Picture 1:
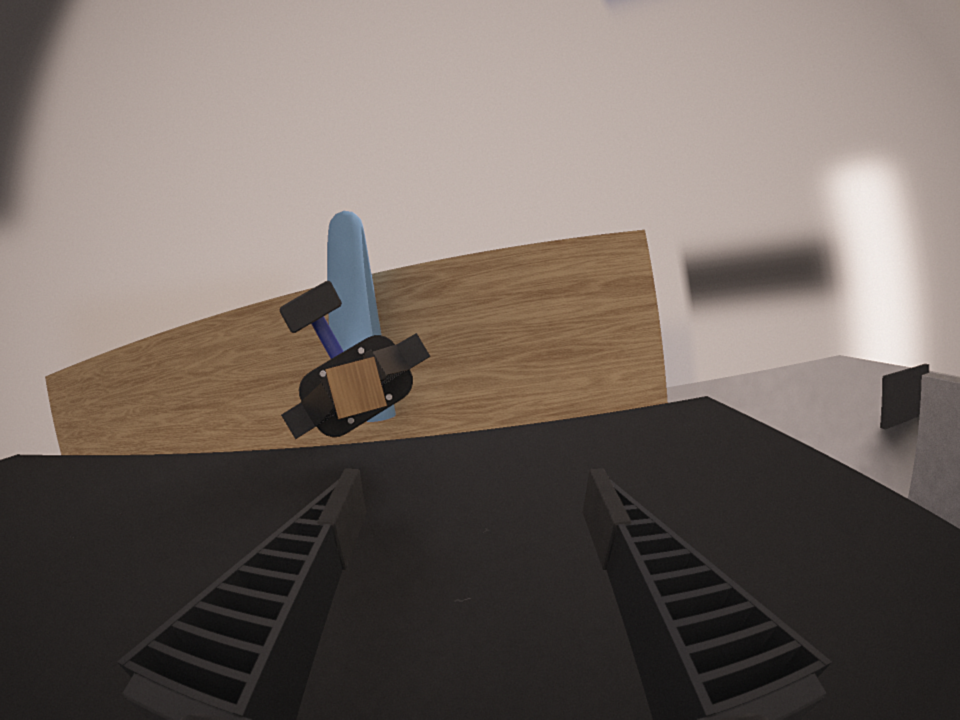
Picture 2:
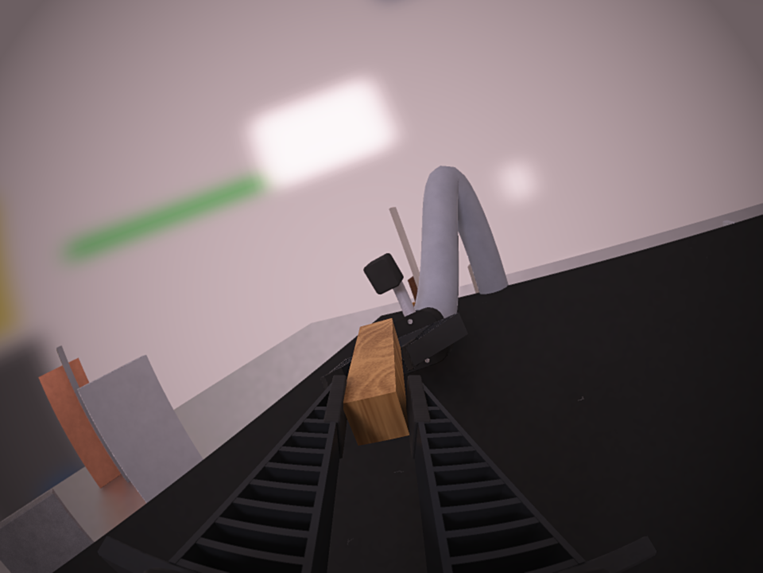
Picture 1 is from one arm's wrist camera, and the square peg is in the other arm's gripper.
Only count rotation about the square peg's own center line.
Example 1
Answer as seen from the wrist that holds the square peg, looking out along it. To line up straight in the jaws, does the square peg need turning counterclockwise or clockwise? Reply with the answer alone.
Clockwise
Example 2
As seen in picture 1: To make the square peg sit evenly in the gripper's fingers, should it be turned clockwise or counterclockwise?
Counterclockwise
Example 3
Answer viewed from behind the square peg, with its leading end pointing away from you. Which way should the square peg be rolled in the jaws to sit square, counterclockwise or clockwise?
Clockwise
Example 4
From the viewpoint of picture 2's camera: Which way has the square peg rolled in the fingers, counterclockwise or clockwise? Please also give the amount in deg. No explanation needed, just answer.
Counterclockwise, 16 degrees
